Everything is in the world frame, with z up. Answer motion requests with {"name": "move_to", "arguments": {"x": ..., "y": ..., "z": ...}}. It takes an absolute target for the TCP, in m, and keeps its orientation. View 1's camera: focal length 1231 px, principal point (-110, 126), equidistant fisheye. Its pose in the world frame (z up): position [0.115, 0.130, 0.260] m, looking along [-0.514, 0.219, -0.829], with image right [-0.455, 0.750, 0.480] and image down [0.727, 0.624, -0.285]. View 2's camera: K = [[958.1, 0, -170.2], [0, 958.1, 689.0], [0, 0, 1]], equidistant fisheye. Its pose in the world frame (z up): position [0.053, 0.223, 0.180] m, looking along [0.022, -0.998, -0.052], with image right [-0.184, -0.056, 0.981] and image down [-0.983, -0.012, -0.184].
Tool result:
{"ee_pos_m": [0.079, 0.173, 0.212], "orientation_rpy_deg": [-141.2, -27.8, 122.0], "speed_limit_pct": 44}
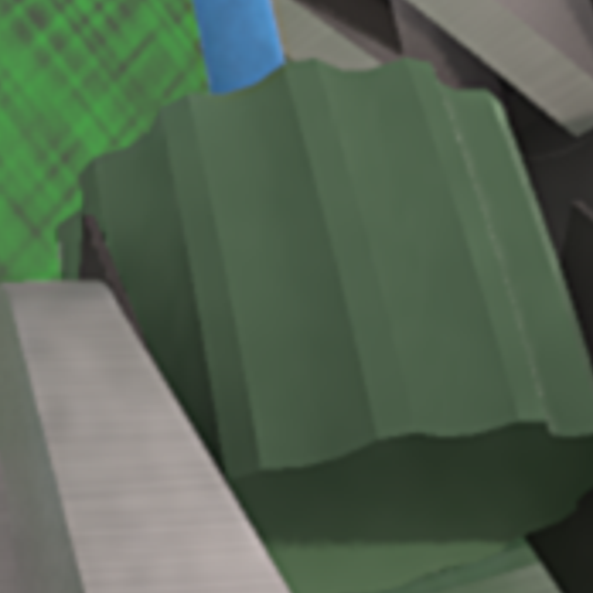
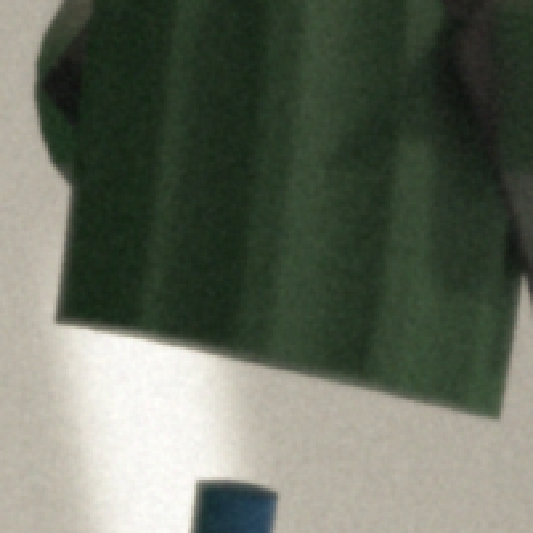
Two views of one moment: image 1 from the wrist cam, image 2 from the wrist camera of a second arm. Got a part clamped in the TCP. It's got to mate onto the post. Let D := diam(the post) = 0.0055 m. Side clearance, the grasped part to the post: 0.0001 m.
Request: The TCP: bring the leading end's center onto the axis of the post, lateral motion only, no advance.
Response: {"name": "move_to", "arguments": {"x": 0.079, "y": 0.175, "z": 0.209}}
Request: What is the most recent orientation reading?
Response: [-141.2, -27.8, 122.0]
